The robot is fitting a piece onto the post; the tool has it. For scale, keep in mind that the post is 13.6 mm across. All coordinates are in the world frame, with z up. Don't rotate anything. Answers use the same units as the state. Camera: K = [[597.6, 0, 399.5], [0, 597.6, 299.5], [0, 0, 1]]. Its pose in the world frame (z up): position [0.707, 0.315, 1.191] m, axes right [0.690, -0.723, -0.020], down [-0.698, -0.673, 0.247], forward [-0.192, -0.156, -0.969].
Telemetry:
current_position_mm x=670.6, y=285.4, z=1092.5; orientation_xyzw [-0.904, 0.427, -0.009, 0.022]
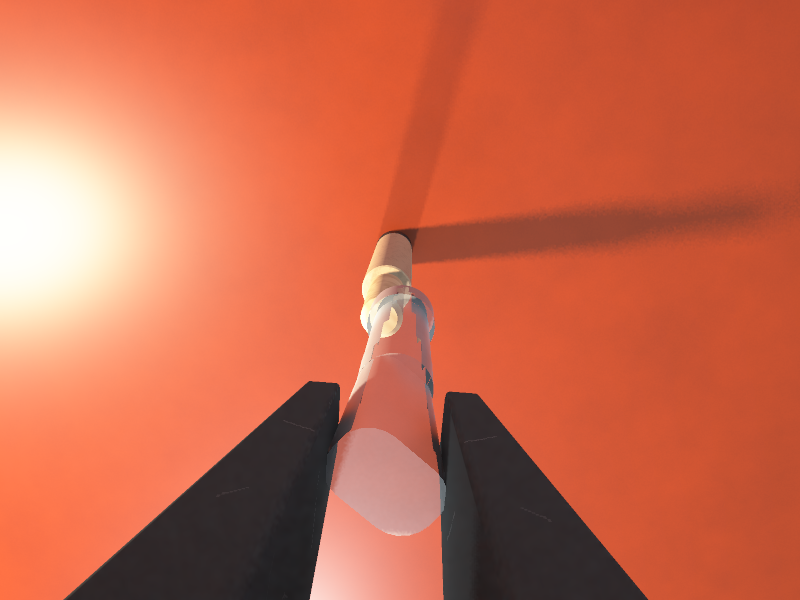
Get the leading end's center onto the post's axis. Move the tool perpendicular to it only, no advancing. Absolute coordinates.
x=662.2, y=286.7, z=1092.5
